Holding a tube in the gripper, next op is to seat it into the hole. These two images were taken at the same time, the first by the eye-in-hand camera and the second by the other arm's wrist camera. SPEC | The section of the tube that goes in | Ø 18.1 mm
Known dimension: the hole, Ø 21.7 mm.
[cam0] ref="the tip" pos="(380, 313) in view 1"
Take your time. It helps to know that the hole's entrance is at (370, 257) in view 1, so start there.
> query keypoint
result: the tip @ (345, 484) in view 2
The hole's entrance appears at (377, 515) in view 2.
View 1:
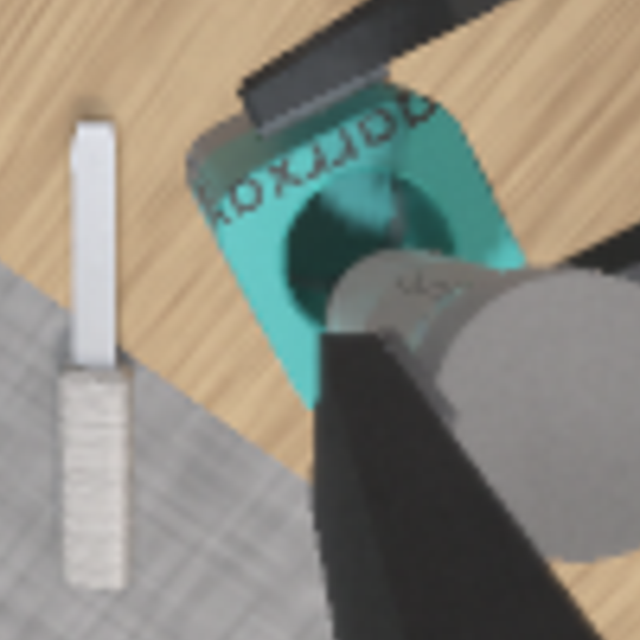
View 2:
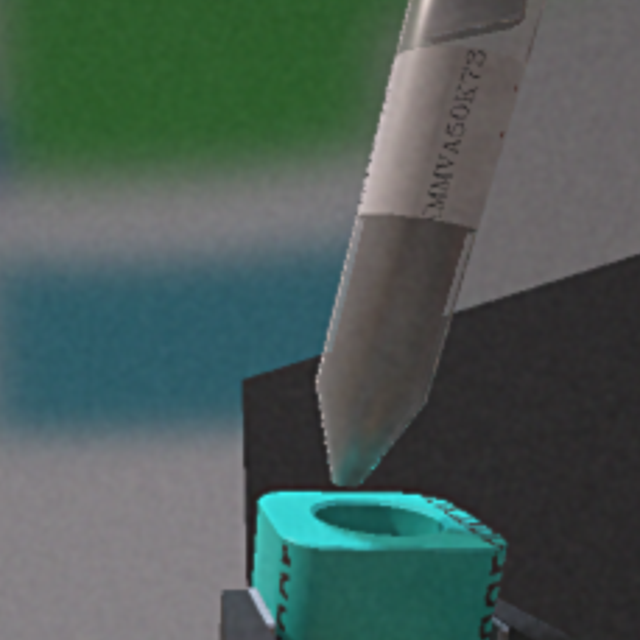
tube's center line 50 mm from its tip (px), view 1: (470, 360)
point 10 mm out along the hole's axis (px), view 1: (385, 274)
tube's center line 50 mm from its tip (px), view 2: (430, 170)
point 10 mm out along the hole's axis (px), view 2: (385, 459)
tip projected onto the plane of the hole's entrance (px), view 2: (342, 511)
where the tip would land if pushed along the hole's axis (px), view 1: (372, 304)
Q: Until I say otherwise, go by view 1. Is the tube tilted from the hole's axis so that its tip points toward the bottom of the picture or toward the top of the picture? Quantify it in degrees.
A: down, 8.1°
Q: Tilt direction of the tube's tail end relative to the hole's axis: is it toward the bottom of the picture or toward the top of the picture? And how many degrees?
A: up, 8.1°
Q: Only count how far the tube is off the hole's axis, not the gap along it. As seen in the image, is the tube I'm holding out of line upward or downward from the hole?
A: downward
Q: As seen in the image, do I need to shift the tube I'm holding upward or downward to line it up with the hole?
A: upward
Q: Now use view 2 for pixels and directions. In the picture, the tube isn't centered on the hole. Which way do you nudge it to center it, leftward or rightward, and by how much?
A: Rightward, 6.1 mm
